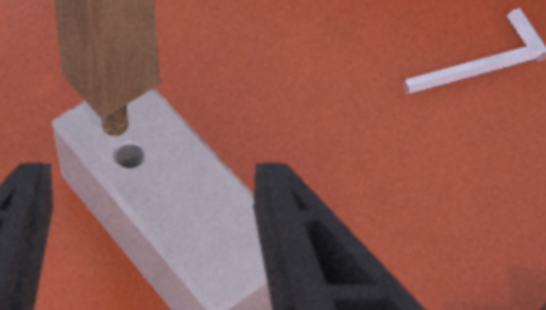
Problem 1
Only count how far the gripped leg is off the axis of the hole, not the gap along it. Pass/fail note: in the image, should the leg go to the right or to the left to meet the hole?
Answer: To the right

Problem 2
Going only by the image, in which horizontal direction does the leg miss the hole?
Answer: Leftward

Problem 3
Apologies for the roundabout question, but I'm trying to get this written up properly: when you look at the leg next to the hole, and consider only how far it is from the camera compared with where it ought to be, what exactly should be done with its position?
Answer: Move it closer to the camera

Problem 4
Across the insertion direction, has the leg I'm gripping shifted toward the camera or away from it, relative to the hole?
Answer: It has shifted away from the camera.

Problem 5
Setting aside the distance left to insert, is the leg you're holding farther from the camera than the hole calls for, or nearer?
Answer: Farther
